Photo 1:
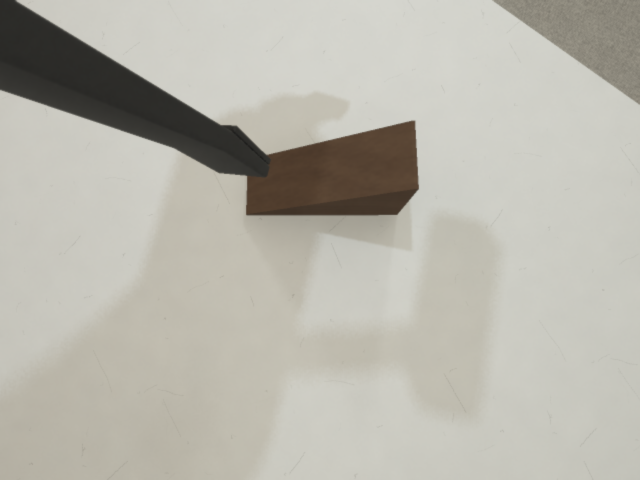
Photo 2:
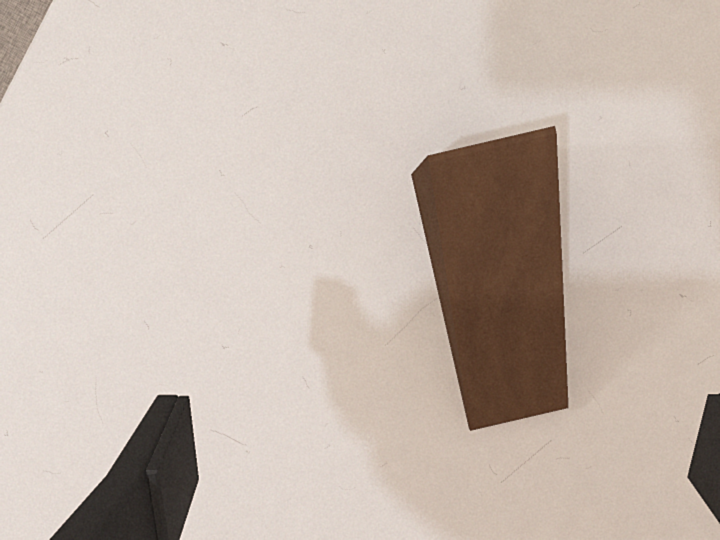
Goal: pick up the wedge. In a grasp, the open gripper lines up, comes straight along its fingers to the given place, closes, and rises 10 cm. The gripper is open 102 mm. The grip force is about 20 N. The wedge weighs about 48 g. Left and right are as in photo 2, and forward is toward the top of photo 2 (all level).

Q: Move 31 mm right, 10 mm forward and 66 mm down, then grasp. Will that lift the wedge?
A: No.
